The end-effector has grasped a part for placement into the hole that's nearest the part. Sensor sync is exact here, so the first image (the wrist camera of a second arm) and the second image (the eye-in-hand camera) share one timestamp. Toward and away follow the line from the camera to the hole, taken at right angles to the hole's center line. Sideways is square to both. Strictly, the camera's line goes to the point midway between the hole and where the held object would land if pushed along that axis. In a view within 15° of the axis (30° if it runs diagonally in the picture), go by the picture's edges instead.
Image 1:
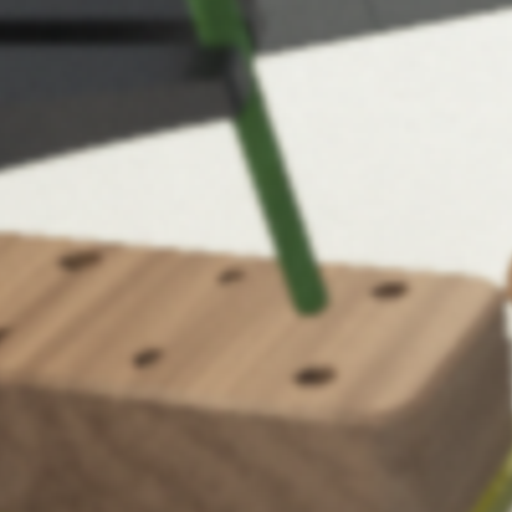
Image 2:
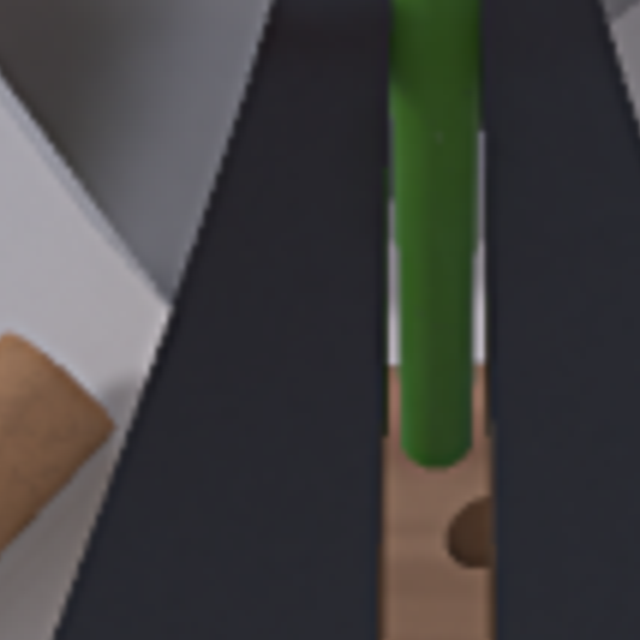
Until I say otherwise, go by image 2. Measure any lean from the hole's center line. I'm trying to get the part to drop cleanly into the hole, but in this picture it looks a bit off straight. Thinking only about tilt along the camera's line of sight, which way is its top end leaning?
Toward the camera
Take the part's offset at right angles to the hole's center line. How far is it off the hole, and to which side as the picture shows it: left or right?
0.9 mm to the right
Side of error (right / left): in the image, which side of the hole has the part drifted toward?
Right
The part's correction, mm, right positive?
-0.9 mm
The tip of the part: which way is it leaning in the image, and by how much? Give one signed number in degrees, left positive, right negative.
17°
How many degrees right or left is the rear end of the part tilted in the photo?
17° right.
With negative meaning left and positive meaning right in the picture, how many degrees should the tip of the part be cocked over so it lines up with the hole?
17°
